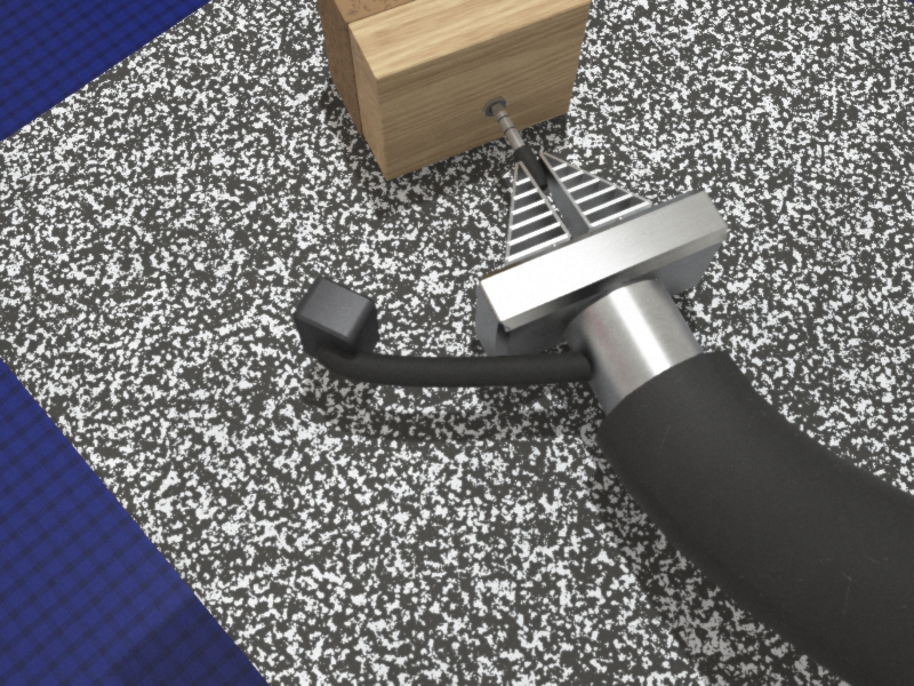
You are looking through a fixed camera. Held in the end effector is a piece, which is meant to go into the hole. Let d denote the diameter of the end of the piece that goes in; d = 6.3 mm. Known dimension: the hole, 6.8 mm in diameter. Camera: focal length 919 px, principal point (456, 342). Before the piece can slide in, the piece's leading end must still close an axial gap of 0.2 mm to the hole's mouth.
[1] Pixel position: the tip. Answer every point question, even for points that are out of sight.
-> (495, 106)

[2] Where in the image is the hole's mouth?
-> (495, 108)

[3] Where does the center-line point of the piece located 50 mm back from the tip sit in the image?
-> (539, 182)

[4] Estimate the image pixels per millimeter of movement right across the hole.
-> 2.0

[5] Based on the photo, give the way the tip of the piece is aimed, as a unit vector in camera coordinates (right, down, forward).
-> [-0.42, -0.84, 0.34]

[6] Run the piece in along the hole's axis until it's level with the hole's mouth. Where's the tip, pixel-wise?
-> (495, 105)

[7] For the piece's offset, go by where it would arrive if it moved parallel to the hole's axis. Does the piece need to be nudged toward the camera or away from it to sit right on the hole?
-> Away from it

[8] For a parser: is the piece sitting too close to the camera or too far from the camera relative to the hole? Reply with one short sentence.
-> It is too close to the camera.

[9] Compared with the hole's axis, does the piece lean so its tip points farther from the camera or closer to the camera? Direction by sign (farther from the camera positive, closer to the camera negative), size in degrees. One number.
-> 0.0

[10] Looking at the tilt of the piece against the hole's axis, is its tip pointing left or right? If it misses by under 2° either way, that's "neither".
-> neither
